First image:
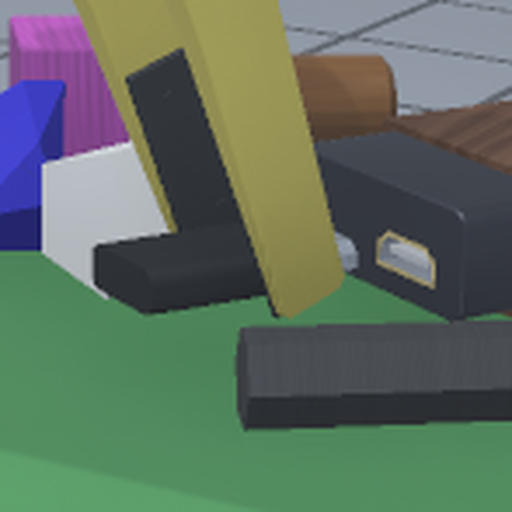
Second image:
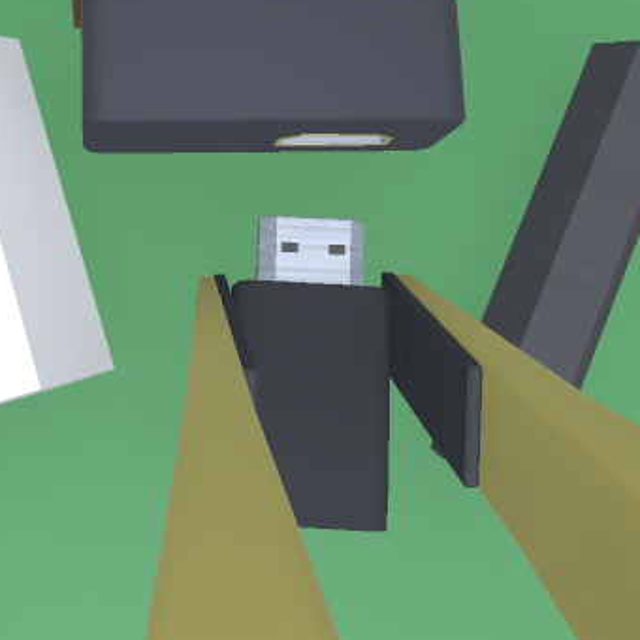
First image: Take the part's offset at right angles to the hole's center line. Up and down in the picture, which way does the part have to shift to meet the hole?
Down
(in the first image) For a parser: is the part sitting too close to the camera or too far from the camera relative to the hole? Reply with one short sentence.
It is too far from the camera.
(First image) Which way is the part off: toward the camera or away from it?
Away from the camera, 3.0 mm.
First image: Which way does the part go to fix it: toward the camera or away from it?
Toward the camera, 3.0 mm.
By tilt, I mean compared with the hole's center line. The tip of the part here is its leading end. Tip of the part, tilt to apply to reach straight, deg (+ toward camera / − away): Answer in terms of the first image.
-4°
